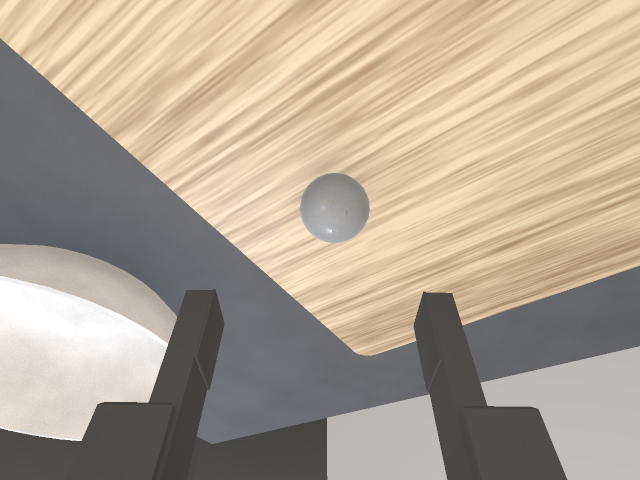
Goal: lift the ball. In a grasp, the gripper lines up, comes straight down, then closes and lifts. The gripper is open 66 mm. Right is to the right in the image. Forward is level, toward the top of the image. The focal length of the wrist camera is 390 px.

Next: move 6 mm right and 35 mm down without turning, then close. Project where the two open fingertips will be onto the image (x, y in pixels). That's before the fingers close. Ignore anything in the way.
(252, 237) and (417, 239)

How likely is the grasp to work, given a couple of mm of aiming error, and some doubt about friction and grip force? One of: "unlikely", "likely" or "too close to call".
unlikely

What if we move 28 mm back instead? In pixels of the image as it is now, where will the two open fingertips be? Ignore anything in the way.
(232, 351) and (405, 353)

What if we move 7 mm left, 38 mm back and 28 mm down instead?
(231, 310) and (377, 312)

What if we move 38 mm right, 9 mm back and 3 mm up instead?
(333, 331) and (525, 333)

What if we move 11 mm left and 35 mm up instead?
(154, 410) and (400, 412)

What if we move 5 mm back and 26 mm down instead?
(235, 262) and (403, 264)

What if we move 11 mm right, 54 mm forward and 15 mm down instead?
(236, 138) and (482, 140)
